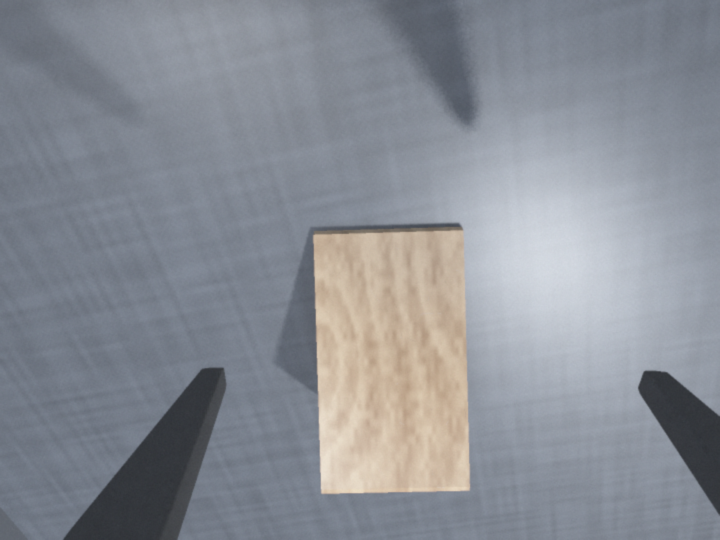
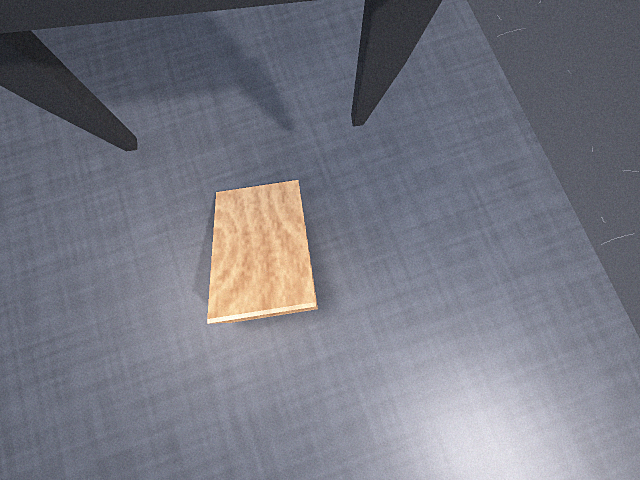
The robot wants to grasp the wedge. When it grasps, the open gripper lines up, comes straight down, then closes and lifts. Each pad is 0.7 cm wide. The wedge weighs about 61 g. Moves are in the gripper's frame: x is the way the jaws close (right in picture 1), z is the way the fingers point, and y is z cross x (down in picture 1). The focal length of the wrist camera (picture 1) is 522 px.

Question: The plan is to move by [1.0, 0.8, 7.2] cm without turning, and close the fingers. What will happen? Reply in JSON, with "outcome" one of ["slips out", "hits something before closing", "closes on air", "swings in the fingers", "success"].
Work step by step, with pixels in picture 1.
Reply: Open fingertips: [301, 260] and [567, 262]
Their height above the table: 0.3 cm
Way in: clear.
The fingers overlap it by 0.8 cm from their tips.
Width at the pads: 5.2 cm
Once gripped, the pads press on it about 10° from head-on.
Weight: about 61 g
Center of mass: [390, 373], 4.1 cm horizontally from the middle of where it's gripped
The pads can hold that.
Answer: {"outcome": "success"}

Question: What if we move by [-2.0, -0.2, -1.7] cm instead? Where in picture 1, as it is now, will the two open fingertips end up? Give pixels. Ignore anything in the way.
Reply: [104, 425] and [582, 429]

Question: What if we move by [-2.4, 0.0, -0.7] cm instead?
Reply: [105, 398] and [544, 401]

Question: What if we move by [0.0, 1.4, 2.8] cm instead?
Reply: [253, 349] and [580, 351]

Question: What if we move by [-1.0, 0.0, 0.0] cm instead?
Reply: [181, 376] and [597, 379]

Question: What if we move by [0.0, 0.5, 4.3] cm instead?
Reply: [259, 292] and [569, 295]

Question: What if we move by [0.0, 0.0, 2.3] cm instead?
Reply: [245, 317] and [599, 320]

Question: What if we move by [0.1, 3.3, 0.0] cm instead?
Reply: [243, 477] and [608, 479]

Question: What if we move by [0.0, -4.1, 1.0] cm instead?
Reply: [212, 191] and [672, 195]
